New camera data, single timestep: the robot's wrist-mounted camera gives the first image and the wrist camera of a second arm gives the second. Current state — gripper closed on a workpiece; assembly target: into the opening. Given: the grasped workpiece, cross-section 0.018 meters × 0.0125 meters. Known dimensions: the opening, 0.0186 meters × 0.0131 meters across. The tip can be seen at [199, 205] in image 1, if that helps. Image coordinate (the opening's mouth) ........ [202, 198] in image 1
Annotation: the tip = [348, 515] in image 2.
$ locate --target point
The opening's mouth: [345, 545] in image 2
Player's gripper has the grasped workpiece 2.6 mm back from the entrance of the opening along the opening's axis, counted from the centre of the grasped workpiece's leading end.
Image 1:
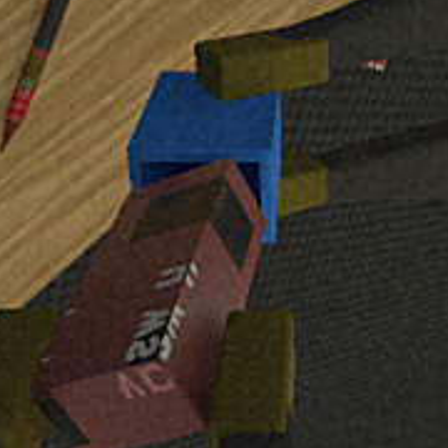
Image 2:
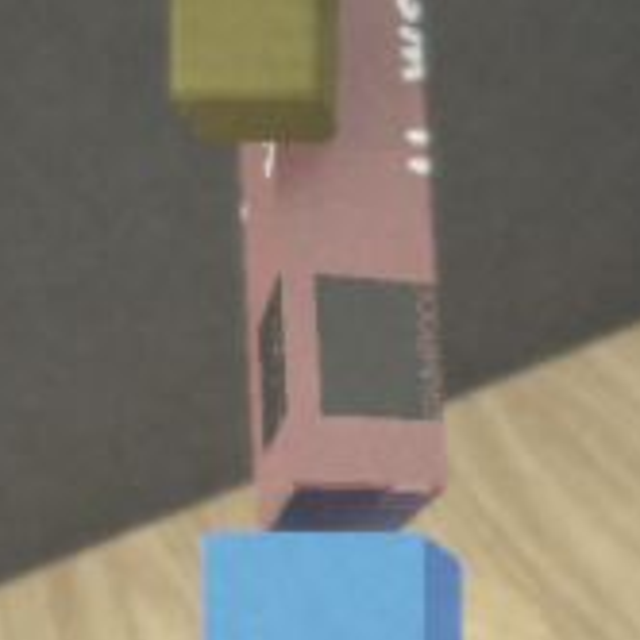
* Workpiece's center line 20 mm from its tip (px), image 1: [168, 283]
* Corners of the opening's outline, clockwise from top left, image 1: [139, 161], [259, 161], [262, 234], [148, 234]
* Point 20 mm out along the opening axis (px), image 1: [186, 265]
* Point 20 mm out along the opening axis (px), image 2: [346, 310]
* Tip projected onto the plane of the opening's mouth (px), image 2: [348, 545]
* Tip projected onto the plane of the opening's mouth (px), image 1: [201, 197]
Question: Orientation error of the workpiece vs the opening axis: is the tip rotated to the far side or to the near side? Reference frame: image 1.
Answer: Near side
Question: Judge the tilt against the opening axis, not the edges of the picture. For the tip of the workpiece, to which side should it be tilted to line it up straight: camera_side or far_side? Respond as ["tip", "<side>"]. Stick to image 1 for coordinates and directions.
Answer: ["tip", "far_side"]
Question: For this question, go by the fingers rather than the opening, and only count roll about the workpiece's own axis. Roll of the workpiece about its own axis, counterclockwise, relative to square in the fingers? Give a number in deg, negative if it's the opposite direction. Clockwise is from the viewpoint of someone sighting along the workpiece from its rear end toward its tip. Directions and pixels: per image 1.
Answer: 23.3
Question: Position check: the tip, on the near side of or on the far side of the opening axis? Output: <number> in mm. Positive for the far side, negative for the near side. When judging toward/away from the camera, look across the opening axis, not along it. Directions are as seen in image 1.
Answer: 0
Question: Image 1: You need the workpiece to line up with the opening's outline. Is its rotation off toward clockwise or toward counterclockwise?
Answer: It's off toward counterclockwise.
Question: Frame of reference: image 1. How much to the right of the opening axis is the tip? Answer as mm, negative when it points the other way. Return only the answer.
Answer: 0
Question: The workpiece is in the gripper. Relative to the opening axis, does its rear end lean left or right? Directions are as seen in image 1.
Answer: Left
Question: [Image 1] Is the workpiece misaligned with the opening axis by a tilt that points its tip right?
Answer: Yes
